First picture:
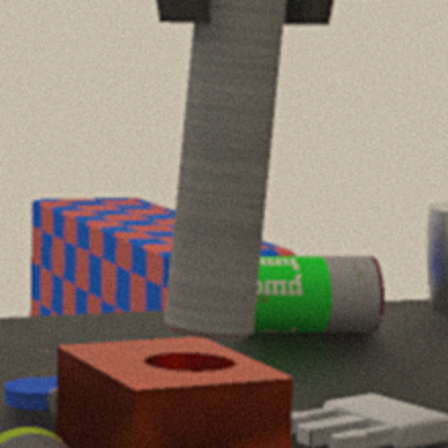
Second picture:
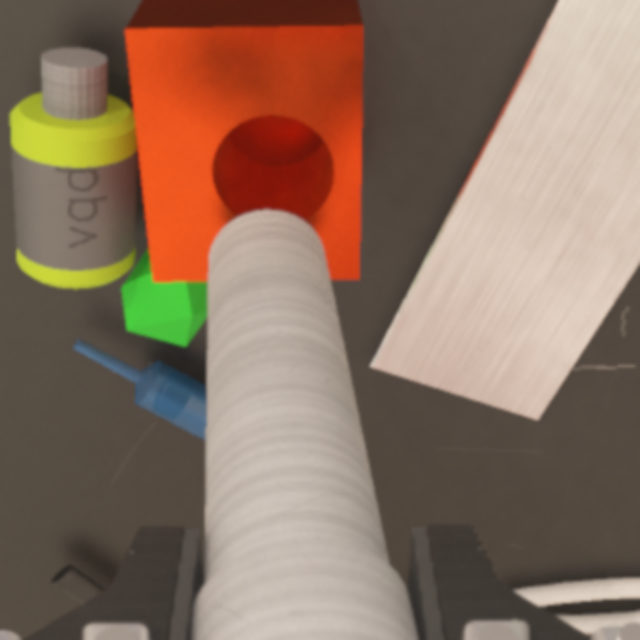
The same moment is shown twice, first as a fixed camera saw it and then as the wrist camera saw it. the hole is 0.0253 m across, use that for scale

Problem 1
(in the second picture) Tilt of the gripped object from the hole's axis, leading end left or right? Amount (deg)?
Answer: Left, 4.5°

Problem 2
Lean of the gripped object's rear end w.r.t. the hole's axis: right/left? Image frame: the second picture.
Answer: Right

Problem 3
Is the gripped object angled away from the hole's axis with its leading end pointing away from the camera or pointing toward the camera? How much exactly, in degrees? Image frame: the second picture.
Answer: Away, 0.5°

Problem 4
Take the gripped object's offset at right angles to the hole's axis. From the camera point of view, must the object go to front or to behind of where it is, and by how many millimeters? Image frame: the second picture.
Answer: To front, 14.0 mm

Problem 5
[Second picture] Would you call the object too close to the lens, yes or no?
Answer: No
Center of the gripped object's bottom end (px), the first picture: (207, 333)
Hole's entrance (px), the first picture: (189, 361)
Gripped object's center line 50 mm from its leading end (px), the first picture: (226, 144)
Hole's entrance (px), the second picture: (273, 173)
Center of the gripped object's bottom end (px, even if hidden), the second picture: (266, 257)
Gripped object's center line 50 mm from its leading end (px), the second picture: (281, 410)
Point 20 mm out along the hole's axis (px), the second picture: (270, 217)
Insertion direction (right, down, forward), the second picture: [-0.01, -0.51, 0.86]
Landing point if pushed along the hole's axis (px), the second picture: (268, 233)
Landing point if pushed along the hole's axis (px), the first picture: (206, 373)

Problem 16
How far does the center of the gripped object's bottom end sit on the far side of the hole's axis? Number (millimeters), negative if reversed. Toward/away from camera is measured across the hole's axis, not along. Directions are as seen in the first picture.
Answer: -13.2

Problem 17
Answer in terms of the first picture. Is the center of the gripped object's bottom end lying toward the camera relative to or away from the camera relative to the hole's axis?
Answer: Toward
